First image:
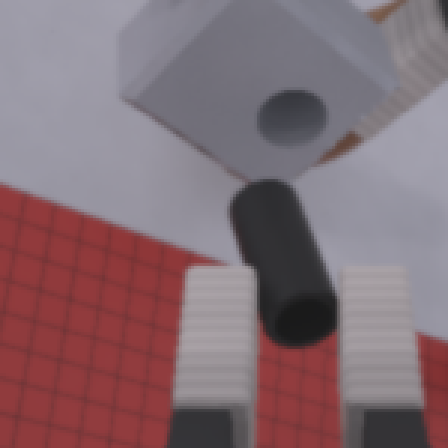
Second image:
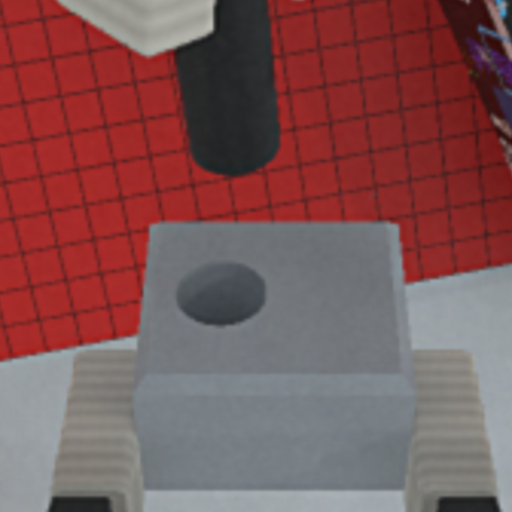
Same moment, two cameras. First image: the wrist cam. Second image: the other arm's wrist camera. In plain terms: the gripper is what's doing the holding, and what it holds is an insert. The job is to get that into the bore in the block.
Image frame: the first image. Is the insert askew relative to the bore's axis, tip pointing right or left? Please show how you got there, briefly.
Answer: Tip at x=263, y=208
20 mm back along its center line: x=295, y=297
If it were straight, that would be at x=278, y=301
The difference has a component of 17.4 px right
At about 7.38 px/mm, that's 17.4 / 7.38 = 2.4 mm
Its rear end leans asin(2.4 / 20) = 7° that way, so its tip points left
Answer: left
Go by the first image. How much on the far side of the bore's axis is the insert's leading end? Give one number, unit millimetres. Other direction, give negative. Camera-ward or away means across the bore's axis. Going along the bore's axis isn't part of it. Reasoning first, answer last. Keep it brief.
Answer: The first image: tip at x=263, y=208, bore at x=292, y=119
The second image: tip at x=234, y=143, bore at x=221, y=292
Let g be the gap along the axis, d the offset away from the first image's camera, and s the offset to the right in the first image
s ≈ -6.6 mm
In the first image it looks 12.1 mm out along the axis: 0.57 g + 0.82 d + 0.03 s = 12.1
In the second image it looks 2.4 mm across the axis (right is positive): -0.74 d - 0.67 s = 2.4
Solving: g = 17.6 mm, d = 2.7 mm
Answer: 2.7
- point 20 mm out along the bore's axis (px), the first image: x=307, y=197
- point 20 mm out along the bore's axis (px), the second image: x=215, y=163
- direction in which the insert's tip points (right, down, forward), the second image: [0.07, 0.61, 0.79]
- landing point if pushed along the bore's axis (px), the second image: x=238, y=254
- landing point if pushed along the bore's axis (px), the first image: x=253, y=140
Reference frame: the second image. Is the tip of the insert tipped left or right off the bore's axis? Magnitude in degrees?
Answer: right, 4 deg
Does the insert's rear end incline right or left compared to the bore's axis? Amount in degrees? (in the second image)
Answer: left, 4 deg
